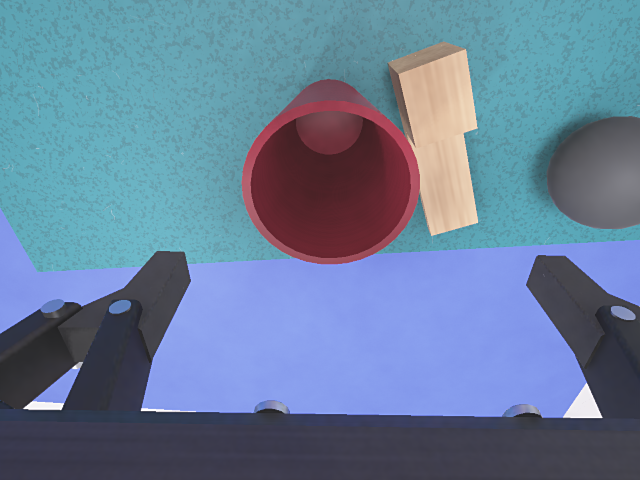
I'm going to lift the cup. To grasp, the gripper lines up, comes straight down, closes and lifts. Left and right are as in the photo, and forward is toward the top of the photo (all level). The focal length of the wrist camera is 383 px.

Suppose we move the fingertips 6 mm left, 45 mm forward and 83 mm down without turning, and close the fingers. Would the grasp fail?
Yes.
